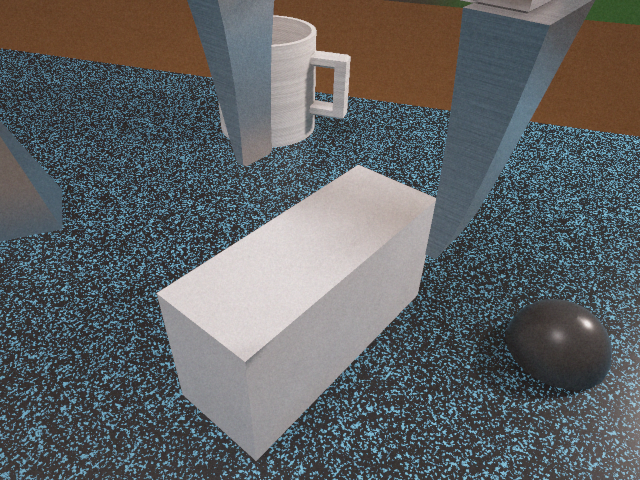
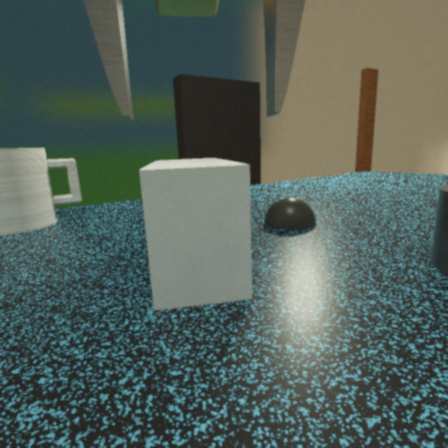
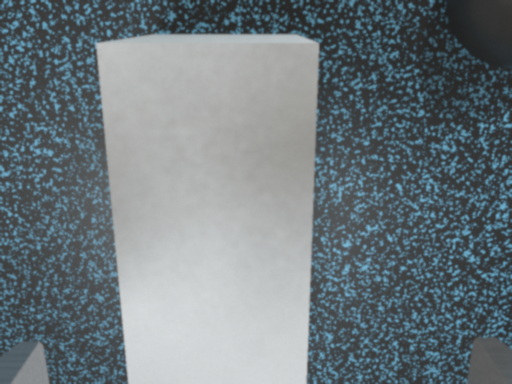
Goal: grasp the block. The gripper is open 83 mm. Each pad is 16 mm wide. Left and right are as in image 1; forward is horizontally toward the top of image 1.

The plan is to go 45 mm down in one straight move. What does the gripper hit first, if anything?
Nothing
